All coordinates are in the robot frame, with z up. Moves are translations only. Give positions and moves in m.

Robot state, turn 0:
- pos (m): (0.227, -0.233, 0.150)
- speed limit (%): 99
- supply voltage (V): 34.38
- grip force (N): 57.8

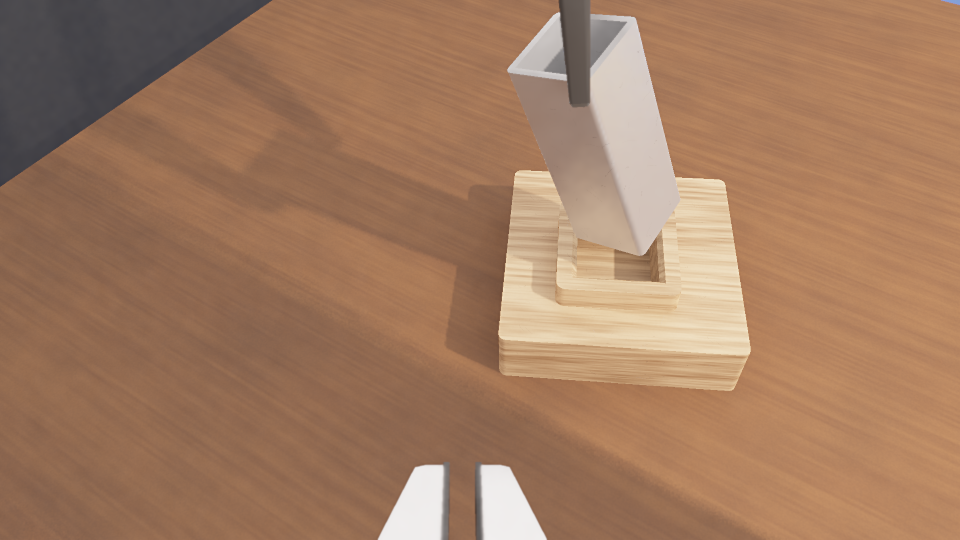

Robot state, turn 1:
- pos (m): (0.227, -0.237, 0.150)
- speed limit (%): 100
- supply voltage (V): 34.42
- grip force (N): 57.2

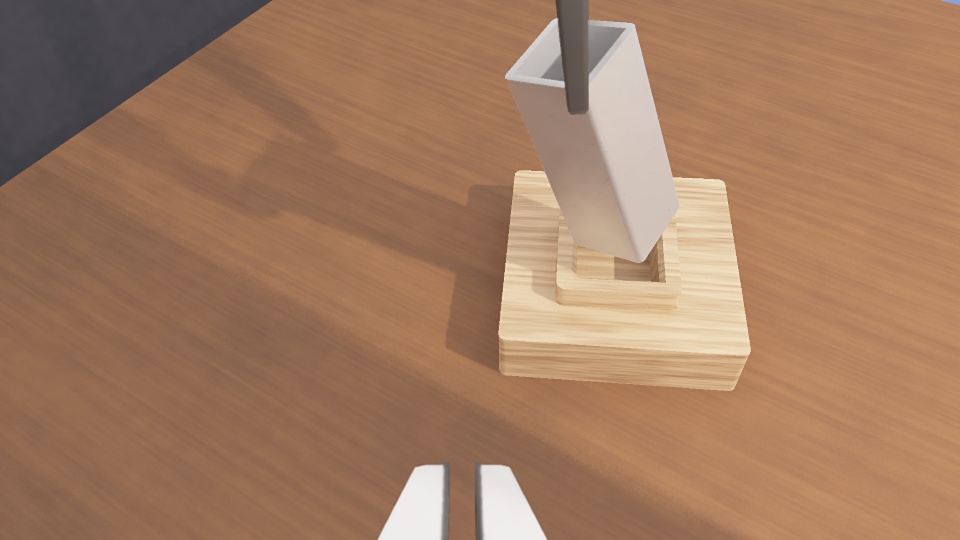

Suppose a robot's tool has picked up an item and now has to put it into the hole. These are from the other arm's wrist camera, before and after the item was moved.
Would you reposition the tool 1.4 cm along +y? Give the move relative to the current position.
(0.000, 0.014, 0.000)
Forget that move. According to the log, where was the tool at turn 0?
(0.227, -0.233, 0.150)
